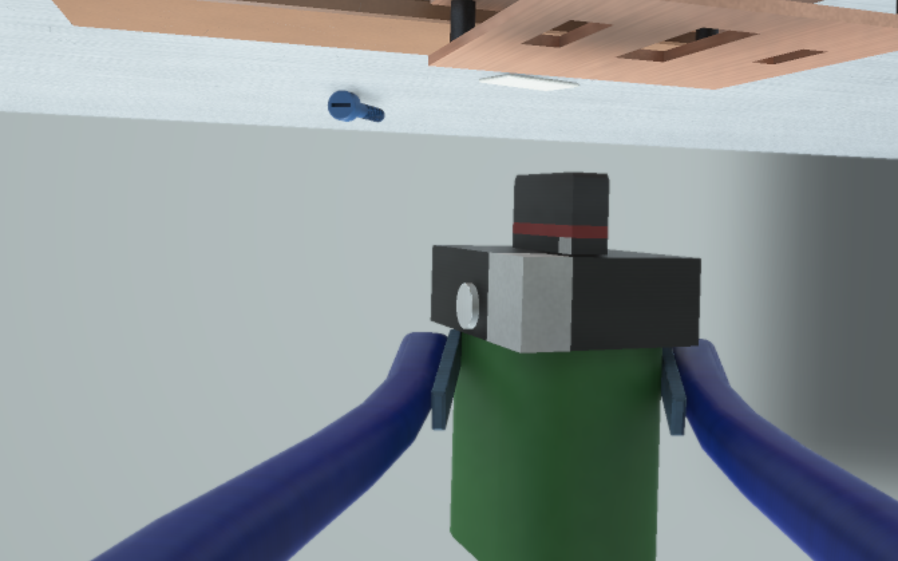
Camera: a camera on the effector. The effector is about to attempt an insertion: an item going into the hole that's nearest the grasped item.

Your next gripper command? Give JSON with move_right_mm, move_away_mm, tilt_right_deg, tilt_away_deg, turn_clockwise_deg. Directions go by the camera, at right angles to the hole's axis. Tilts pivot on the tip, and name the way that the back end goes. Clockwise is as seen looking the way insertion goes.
{"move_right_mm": 0.1, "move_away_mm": -0.2, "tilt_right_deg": 0, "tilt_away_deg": 0, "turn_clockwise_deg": -5}

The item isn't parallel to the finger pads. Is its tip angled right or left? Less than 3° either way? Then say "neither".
neither

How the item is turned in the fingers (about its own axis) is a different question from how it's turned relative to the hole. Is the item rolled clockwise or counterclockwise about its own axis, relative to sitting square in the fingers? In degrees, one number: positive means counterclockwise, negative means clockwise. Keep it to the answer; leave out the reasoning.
-25

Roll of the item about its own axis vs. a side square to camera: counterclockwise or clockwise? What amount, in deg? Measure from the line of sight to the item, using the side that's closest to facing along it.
Clockwise, 26°

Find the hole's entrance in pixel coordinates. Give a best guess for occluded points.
(564, 34)

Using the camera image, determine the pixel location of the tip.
(559, 174)

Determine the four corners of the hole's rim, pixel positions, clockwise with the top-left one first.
(520, 44), (570, 20), (614, 24), (559, 47)

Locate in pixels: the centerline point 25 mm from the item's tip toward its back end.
(555, 327)

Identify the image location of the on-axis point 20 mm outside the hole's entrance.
(560, 157)

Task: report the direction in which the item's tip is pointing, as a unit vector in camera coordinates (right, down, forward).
[0.03, -1.00, -0.01]

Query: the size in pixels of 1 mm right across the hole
6.1

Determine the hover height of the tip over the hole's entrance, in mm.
23 mm

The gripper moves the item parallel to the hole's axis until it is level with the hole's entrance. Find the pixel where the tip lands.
(563, 35)
